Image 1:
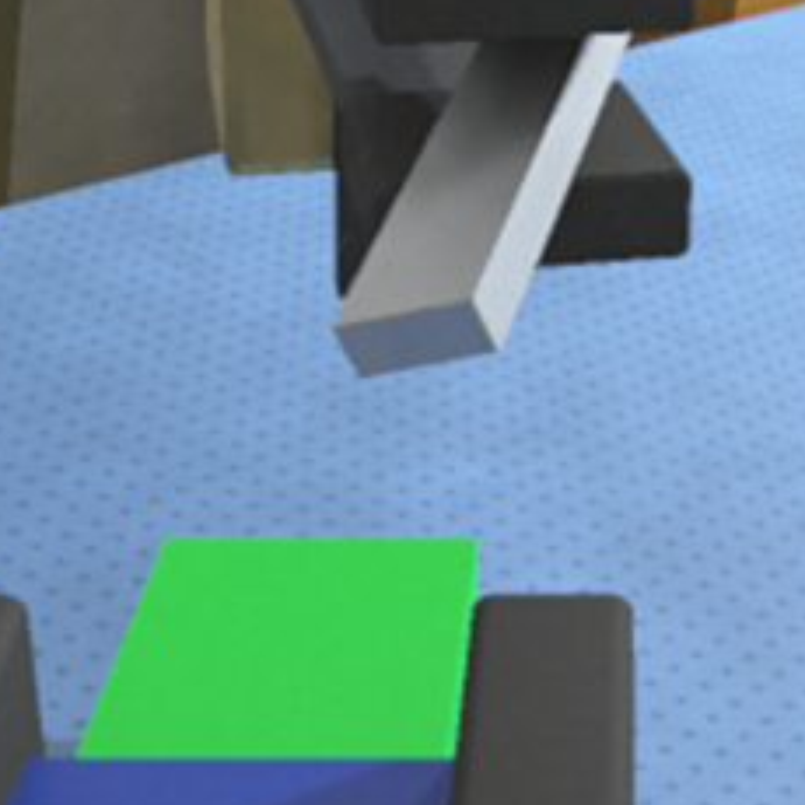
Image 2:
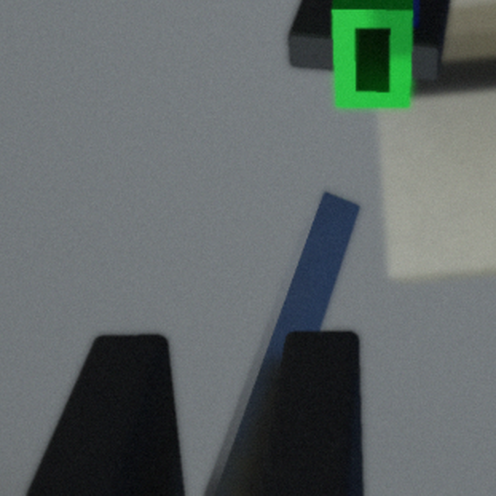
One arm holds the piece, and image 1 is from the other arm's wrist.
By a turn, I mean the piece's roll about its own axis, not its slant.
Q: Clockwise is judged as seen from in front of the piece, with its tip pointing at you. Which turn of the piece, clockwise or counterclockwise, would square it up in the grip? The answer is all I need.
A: clockwise
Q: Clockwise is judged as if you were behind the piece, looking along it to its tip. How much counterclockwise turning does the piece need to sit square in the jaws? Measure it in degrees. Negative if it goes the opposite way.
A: 20.3
